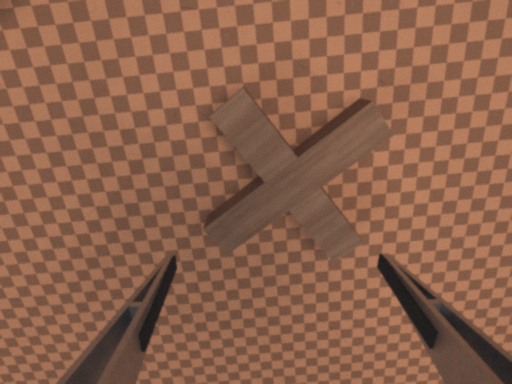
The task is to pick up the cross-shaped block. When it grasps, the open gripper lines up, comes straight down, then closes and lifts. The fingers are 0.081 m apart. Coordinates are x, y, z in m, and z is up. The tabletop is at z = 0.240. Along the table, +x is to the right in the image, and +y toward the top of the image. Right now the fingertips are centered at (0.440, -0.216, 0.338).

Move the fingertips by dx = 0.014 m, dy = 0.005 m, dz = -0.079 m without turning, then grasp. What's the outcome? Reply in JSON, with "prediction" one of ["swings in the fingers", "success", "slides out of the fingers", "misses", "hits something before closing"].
{"prediction": "success"}

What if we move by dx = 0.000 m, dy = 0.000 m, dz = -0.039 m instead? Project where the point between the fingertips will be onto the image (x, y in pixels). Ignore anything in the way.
(271, 217)

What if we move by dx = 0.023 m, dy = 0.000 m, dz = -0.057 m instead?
(309, 203)
